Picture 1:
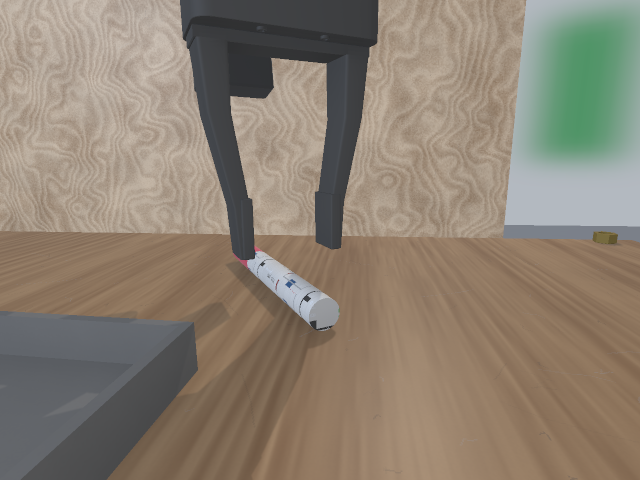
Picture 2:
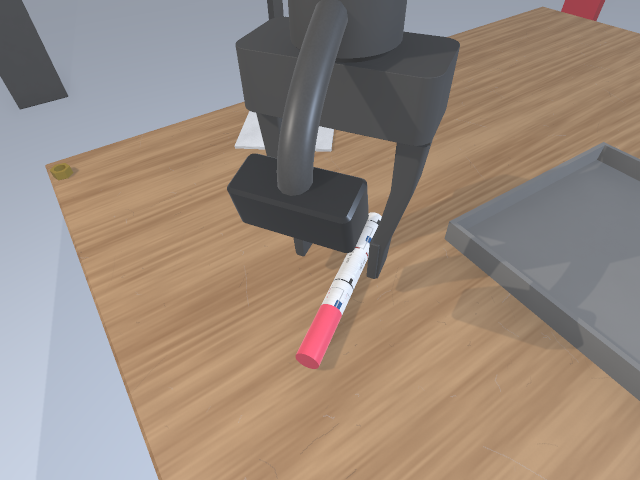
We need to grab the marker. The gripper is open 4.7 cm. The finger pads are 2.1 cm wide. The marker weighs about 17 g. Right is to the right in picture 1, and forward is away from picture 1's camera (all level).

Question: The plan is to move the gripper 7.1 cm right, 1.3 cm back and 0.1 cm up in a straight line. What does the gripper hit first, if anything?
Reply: Nothing
